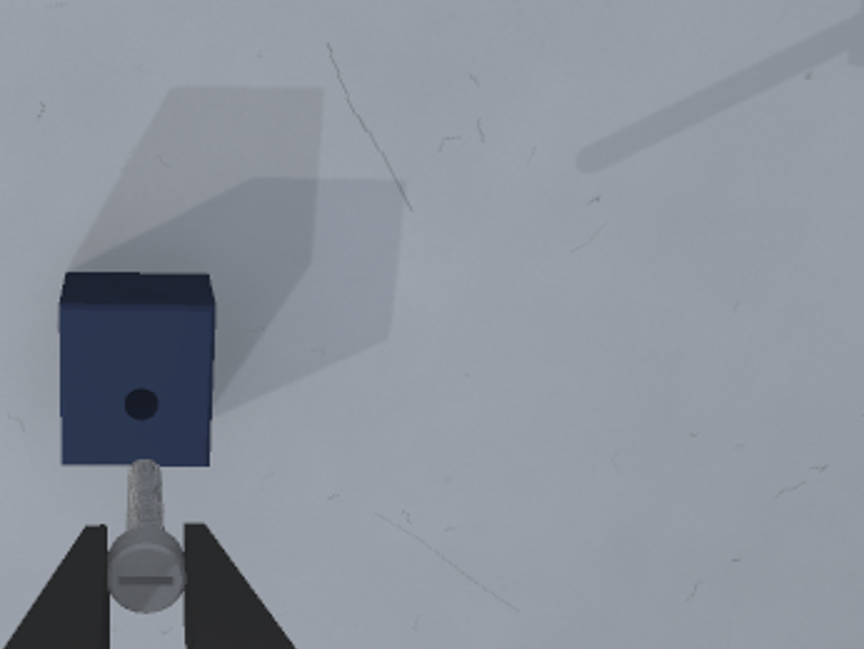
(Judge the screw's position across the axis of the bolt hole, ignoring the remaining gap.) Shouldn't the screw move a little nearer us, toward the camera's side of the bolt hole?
Yes

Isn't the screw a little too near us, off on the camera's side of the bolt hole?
No

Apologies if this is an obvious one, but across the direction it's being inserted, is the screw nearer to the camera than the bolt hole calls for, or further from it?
further

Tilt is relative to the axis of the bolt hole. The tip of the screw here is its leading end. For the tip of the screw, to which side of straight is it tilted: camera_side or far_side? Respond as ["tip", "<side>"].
["tip", "far_side"]
